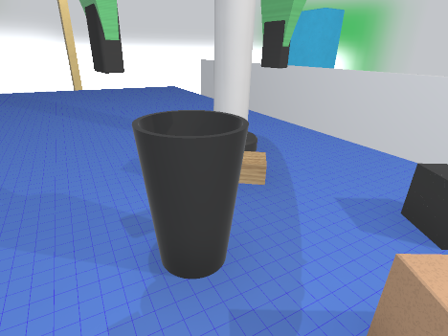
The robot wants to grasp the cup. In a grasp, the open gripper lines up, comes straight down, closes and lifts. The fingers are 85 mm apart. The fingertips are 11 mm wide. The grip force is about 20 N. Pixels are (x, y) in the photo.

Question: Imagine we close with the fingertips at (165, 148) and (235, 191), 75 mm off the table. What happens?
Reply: It's held firmly, and lifts cleanly.
